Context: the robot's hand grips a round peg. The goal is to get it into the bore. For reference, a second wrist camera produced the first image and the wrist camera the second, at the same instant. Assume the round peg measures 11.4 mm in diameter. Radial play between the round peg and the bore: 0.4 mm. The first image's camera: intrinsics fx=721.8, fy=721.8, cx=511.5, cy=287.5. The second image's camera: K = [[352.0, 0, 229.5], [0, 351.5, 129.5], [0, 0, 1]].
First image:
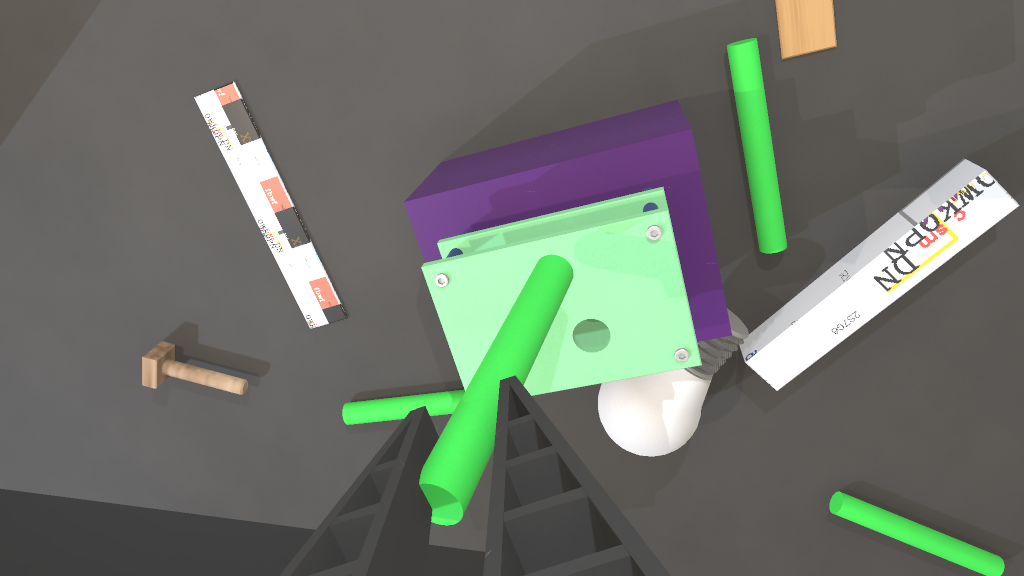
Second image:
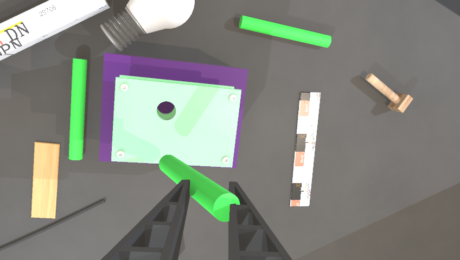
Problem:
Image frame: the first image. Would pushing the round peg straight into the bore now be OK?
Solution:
No. Swing the round peg's back end 10 degrees right and 11 degrees toward the camera, pivoting on its tip. Move the round peg 13.6 mm right and 27.1 mm away from the camera. Then guide it straight in.
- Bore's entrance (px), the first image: (591, 335)
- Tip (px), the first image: (554, 271)
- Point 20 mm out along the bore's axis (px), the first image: (589, 366)
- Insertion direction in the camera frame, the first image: [0.13, -0.40, 0.91]
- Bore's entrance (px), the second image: (166, 110)
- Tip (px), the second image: (168, 163)
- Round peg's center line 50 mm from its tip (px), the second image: (194, 183)
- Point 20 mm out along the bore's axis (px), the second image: (167, 116)
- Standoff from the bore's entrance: 15.6 mm
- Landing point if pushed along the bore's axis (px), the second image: (167, 156)
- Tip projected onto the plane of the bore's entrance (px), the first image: (558, 252)
